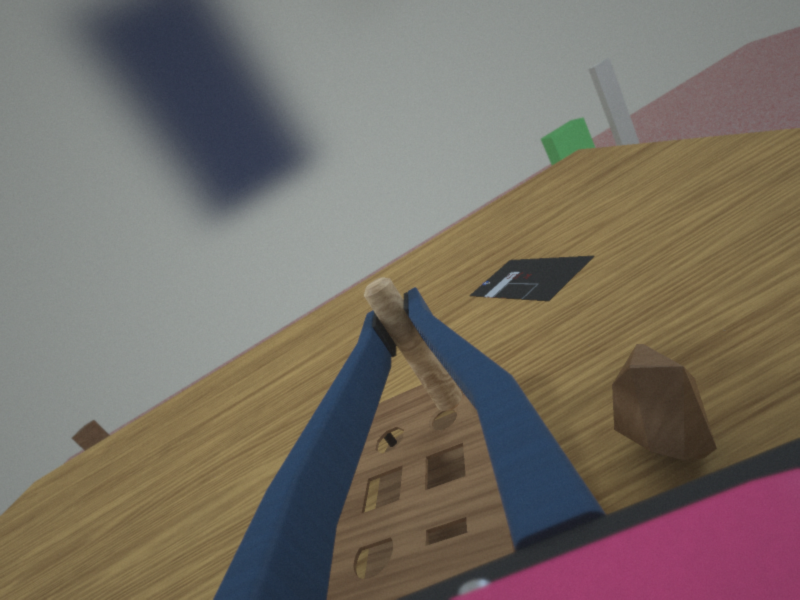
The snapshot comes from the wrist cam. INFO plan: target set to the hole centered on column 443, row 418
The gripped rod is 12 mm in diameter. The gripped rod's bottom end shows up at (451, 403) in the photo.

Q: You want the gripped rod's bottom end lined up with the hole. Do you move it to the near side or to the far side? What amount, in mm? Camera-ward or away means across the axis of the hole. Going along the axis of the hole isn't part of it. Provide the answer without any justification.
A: 7.8 mm to the far side

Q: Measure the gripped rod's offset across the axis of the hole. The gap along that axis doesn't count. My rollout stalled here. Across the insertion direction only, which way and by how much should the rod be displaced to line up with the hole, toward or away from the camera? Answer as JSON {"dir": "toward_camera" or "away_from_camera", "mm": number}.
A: {"dir": "away_from_camera", "mm": 7.8}

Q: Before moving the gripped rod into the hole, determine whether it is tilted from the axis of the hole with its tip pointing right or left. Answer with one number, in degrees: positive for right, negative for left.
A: +0.1

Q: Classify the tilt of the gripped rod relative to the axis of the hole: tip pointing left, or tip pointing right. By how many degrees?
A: 0.1 deg right

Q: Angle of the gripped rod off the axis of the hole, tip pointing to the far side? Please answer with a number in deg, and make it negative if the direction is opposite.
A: -0.4
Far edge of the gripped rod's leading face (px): (448, 399)
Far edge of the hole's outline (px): (439, 411)
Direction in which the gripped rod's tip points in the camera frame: [0.51, 0.81, 0.31]
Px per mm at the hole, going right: 2.2
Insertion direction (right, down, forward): [0.50, 0.81, 0.31]
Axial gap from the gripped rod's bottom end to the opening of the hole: 9.0 mm
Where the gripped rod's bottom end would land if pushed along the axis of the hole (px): (461, 418)
